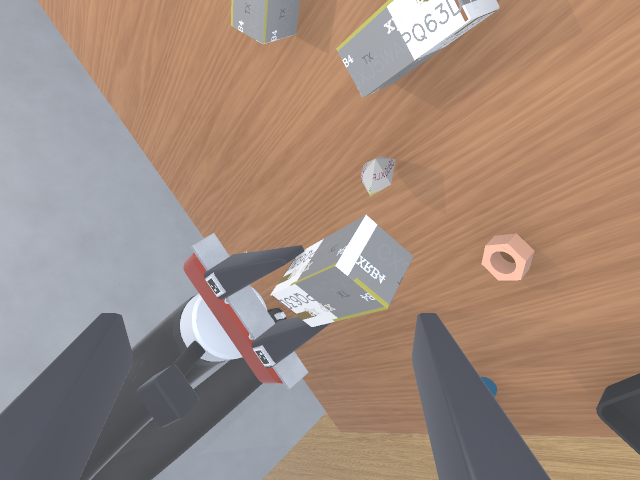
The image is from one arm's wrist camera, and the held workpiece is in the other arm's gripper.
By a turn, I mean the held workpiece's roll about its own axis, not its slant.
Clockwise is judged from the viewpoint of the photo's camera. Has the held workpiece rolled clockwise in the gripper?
No
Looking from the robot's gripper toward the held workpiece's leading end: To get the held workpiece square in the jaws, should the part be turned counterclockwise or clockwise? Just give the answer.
Counterclockwise
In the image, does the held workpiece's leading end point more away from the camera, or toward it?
Toward
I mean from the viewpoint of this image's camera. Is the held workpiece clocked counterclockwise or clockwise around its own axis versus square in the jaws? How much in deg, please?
Counterclockwise, 19°
